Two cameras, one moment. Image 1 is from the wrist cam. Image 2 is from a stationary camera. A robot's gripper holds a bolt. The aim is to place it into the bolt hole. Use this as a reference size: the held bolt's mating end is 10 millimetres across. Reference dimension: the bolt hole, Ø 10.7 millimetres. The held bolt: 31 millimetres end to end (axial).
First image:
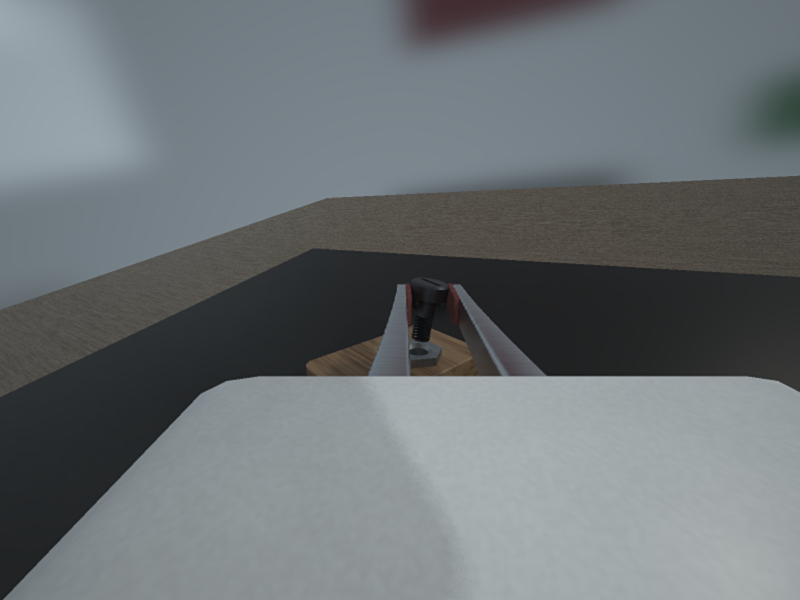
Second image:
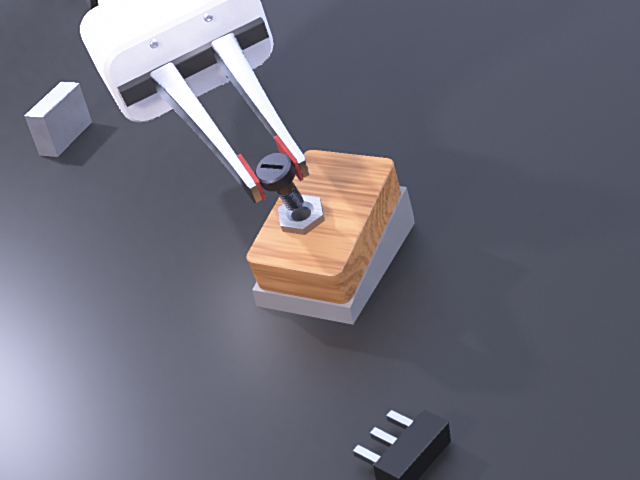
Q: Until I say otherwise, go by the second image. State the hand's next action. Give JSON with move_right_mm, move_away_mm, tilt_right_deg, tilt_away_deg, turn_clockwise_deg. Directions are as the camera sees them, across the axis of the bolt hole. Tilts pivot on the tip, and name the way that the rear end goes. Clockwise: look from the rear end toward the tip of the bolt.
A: {"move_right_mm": 0.9, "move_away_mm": -0.2, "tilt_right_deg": 8, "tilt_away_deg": 3, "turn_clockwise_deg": 0}
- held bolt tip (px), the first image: (420, 338)
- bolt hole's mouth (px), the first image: (418, 349)
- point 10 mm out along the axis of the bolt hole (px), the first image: (418, 331)
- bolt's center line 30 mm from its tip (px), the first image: (430, 283)
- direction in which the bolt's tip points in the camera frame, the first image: [-0.16, 0.95, 0.28]
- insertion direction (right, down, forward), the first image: [0.00, 0.95, 0.32]
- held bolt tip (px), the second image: (295, 203)
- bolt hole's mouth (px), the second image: (300, 211)
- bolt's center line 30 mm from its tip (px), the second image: (272, 167)
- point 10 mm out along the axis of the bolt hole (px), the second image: (295, 197)
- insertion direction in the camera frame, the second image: [0.24, 0.66, 0.71]
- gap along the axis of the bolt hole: 6.1 mm
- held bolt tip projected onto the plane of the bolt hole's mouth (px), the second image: (298, 211)
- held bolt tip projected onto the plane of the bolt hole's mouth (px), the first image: (420, 349)
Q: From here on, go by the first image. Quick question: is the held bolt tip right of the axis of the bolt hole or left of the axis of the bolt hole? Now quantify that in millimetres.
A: right, 0.9 mm
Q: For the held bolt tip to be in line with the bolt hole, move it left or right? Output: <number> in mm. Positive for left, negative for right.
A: +0.9
